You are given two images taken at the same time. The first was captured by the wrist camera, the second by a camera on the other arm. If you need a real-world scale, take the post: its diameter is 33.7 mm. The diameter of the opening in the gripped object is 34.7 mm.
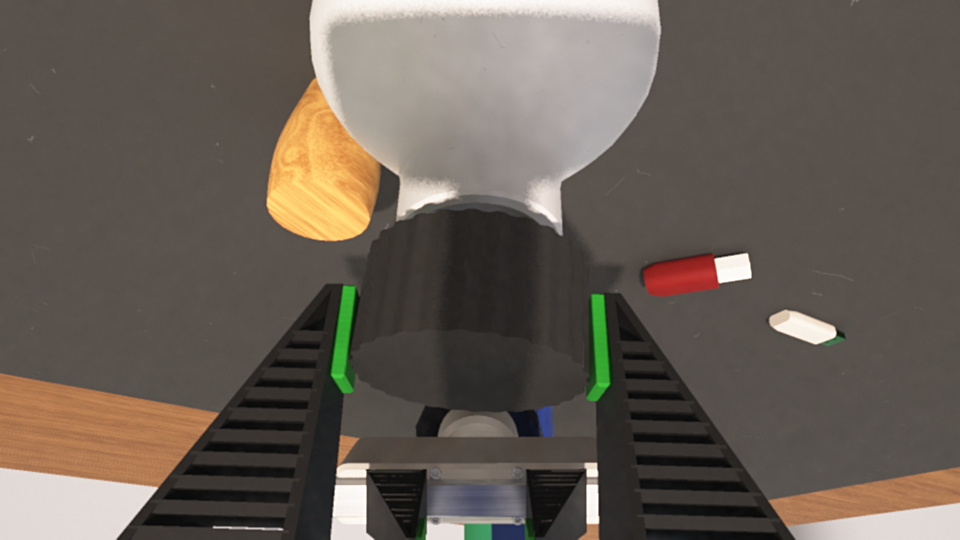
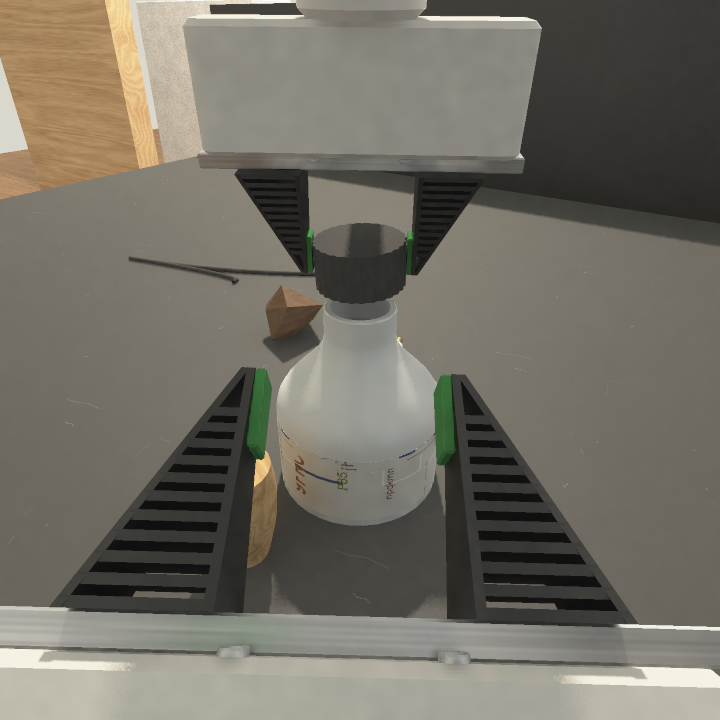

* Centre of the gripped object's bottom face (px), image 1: (477, 271)
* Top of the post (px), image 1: (478, 244)
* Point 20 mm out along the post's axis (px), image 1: (475, 335)
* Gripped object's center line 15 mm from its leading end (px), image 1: (471, 346)
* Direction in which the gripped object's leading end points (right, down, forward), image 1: [0.07, -0.87, 0.48]
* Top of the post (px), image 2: (360, 306)
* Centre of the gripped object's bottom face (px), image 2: (360, 282)
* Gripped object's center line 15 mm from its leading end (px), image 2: (359, 251)
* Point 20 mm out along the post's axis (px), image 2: (360, 264)
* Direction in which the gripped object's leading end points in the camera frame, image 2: [0.04, 0.83, 0.55]
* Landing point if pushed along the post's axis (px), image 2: (360, 301)
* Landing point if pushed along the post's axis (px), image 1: (479, 230)
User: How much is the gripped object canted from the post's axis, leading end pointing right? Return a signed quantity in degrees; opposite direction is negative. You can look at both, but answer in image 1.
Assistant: +3
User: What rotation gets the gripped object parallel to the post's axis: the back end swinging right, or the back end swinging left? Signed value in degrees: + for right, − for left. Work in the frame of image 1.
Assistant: +3
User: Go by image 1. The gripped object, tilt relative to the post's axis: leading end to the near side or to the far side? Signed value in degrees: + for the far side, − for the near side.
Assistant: -2
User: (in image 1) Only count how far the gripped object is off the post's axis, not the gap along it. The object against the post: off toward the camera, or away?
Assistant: toward the camera
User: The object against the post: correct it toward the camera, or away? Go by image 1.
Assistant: away
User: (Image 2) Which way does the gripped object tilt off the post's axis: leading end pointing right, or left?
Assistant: Right
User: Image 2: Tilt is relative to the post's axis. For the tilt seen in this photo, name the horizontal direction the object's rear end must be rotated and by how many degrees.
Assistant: Right, 3°
